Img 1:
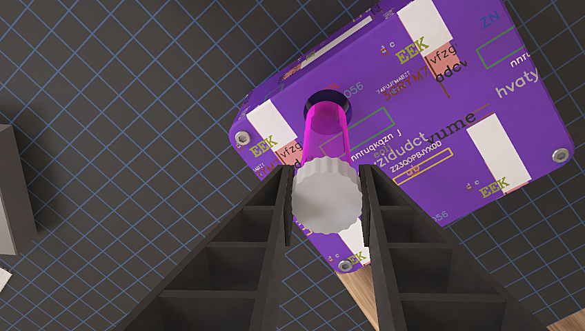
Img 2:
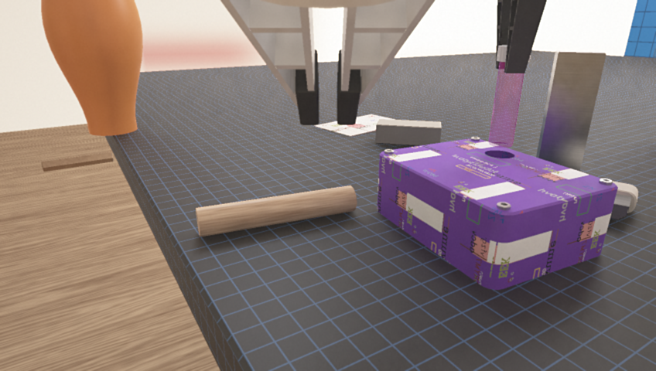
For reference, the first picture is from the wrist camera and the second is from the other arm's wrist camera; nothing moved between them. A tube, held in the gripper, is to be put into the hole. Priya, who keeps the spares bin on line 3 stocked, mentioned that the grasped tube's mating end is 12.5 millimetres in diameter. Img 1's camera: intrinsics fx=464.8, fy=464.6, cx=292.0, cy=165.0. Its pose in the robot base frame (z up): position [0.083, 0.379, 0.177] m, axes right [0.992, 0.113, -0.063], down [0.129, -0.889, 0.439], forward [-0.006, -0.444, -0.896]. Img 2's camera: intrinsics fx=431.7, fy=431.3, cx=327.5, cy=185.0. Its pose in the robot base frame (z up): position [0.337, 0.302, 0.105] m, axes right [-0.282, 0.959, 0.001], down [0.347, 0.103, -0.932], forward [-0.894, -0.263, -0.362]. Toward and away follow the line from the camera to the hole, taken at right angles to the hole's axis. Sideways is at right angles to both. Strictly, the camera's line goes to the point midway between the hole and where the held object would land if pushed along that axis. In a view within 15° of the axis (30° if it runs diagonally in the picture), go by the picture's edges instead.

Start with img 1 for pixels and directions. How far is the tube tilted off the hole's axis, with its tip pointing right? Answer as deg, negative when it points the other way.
0
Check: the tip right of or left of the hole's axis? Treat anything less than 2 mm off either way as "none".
none
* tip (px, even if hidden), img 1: x=326, y=119
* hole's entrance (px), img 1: x=327, y=112
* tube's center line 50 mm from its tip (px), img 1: x=326, y=199
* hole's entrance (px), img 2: x=499, y=154
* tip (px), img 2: x=500, y=144
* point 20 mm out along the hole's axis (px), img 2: x=505, y=118
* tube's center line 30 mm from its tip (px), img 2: x=508, y=89
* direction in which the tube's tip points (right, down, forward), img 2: [0.00, 0.93, 0.36]
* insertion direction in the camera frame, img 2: [0.00, 0.93, 0.36]
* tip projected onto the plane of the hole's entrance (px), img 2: x=498, y=153
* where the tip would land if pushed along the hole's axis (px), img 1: x=326, y=113
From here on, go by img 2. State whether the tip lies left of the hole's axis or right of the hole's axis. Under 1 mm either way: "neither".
neither
